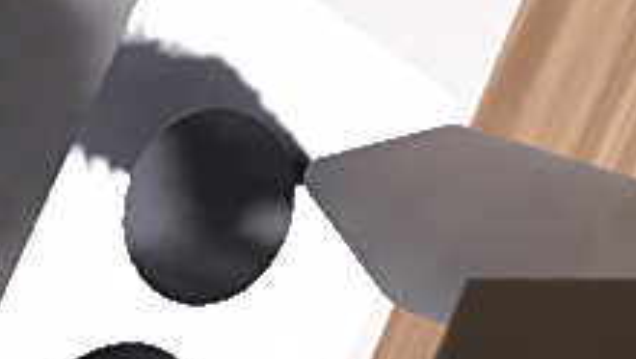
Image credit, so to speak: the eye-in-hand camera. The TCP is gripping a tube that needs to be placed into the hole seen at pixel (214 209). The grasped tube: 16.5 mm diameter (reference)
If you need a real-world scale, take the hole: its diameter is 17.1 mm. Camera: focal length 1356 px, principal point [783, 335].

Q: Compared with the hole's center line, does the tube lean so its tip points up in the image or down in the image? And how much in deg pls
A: up, 2°
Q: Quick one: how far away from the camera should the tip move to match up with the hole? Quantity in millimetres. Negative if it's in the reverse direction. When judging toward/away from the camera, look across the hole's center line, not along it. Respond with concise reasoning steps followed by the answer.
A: Tip at [322, 177], hole at [214, 209]
Gap along the axis ≈ 1.3 mm
Pushed straight in, it lands at [312, 174]
Its miss has a component of 81.9 px away from the camera
Scale that way ≈ 9.17 px/mm
Offset = 81.9 / 9.17 = 8.9 mm
=> -8.9
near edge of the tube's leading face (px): [305, 171]
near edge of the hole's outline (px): [128, 183]
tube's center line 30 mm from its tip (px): [576, 267]
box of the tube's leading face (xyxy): [303, 155, 340, 199]
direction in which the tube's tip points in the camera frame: [-0.83, -0.29, 0.47]
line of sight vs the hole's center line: 40°
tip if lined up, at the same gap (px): [224, 212]
